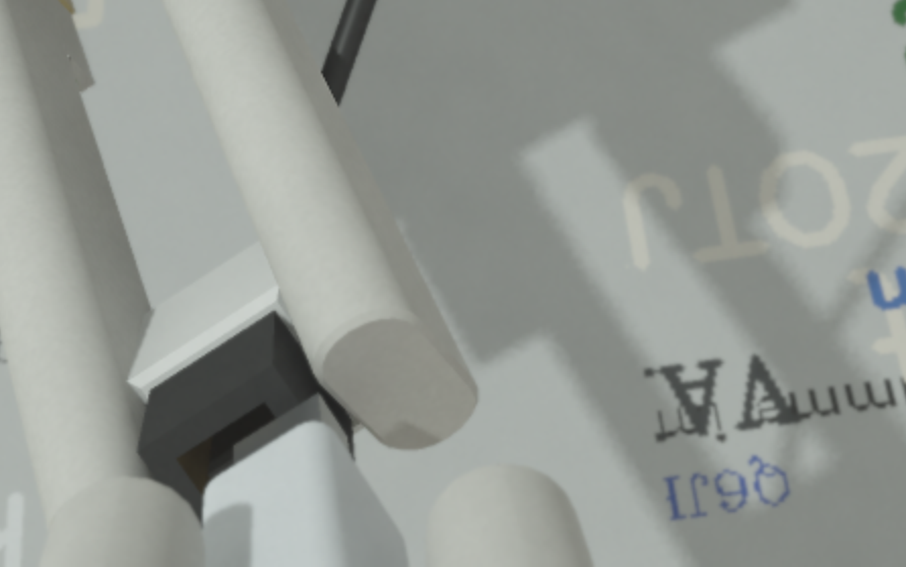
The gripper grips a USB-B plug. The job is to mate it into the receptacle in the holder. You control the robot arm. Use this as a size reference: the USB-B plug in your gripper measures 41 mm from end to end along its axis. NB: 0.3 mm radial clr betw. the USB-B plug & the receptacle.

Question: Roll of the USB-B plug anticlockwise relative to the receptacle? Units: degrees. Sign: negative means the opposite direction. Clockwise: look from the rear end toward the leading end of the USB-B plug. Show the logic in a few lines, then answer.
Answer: Across its leading end, its midline runs from (257, 480) to (341, 428)
Matched to the receptacle, that would run from (258, 481) to (341, 426)
So it's rolled about 2° clockwise
So: -2
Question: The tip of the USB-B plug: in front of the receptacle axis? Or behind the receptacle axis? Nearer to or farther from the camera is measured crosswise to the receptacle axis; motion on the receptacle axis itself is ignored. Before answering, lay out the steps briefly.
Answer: Leading end at (299, 454), receptacle at (247, 468)
Gap along the axis ≈ 1.8 mm
Pushed straight in, it lands at (299, 445)
Its miss has a component of 24.4 px toward the viewer
Scale that way ≈ 11.58 px/mm
Offset = 24.4 / 11.58 = 2.1 mm
So: in front
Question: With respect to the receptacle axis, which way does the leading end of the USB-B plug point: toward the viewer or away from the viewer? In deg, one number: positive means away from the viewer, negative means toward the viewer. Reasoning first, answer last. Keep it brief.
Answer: If it were straight, the USB-B plug would be seen about 24° from end-on
It's seen about 23° from end-on
Its rear end leans 24 - 23 = 1° toward the viewer, so its leading end points away from the viewer
So: 1
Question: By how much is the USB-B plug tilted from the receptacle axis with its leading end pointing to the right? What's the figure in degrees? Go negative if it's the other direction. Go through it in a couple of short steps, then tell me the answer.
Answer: Leading end at (299, 454)
10 mm back along its center line: (304, 507)
If it were straight, that would be at (299, 510)
The difference has a component of 4.2 px to the right
At about 13.28 px/mm, that's 4.2 / 13.28 = 0.3 mm
Its rear end leans asin(0.3 / 10) = 2° that way, so its leading end points to the left
So: -2
